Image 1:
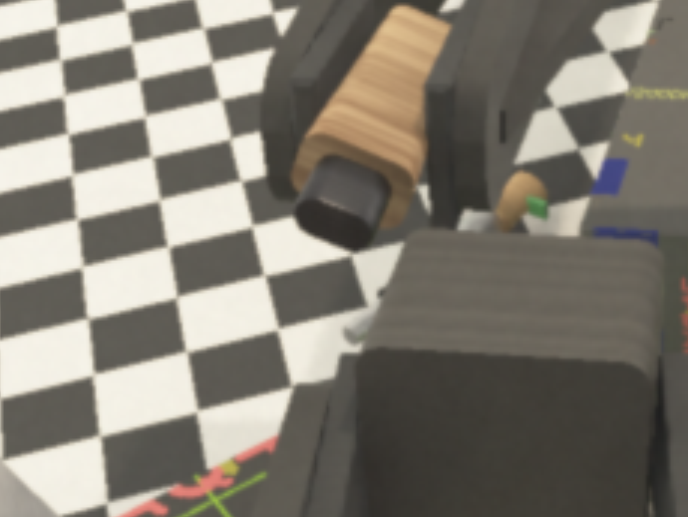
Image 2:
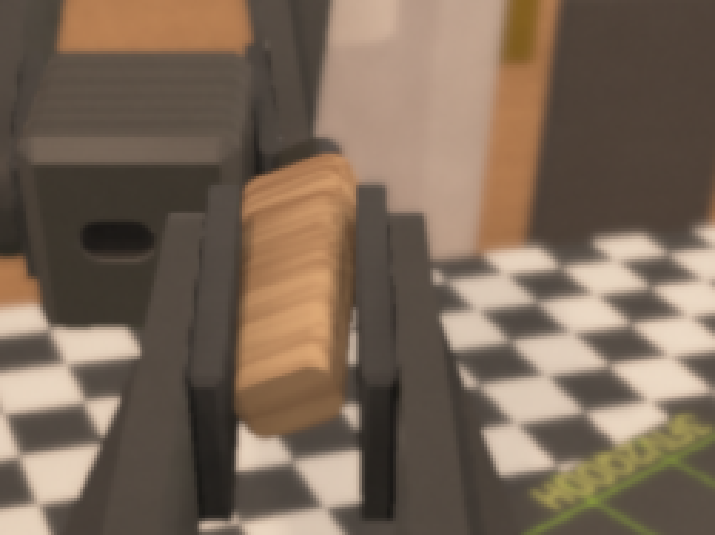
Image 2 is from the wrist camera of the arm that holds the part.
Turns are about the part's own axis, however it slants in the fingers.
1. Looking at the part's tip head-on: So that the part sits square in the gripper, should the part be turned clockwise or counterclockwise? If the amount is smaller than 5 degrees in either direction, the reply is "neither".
counterclockwise

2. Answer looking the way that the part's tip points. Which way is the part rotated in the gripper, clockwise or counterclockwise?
counterclockwise

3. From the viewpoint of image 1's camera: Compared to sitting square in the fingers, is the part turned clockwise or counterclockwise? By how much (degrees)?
clockwise, 22 degrees

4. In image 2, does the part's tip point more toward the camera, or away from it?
away

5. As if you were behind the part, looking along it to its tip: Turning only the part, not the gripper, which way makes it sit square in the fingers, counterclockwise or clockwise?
clockwise
